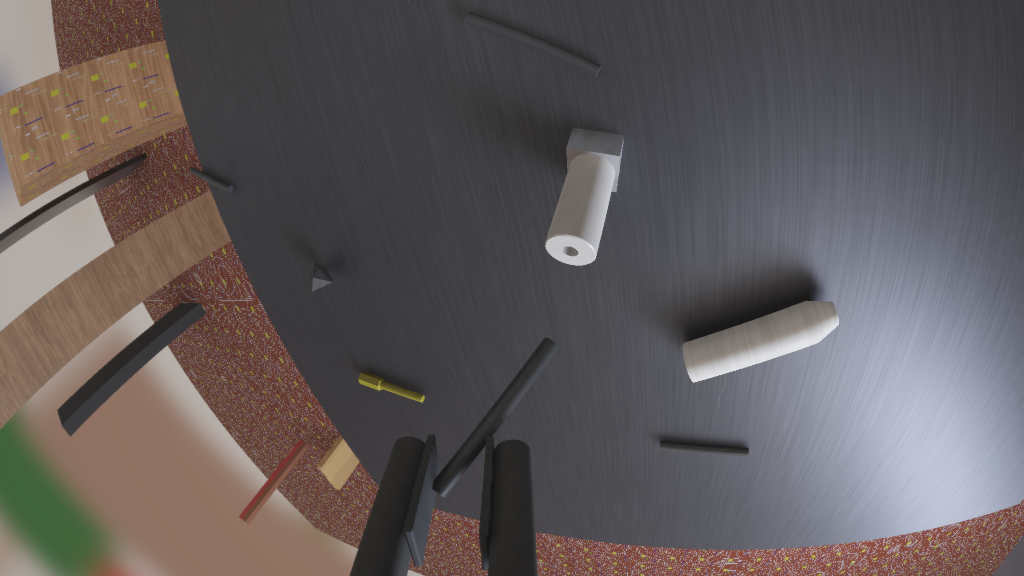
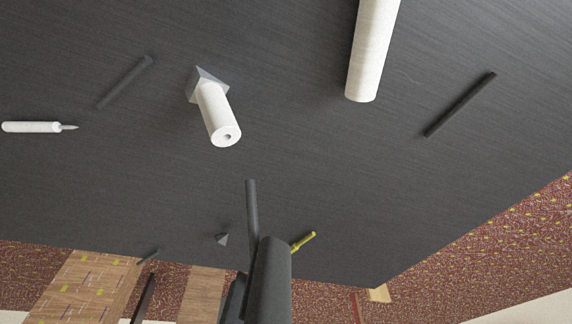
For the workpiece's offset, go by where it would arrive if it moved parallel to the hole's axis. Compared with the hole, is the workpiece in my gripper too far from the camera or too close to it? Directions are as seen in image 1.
It's too far from the camera.
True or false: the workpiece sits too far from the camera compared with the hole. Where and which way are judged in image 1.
True
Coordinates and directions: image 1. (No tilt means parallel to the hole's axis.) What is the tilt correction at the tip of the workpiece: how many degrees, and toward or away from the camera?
5° toward the camera
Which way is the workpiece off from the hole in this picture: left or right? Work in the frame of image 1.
right
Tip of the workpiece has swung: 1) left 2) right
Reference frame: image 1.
2
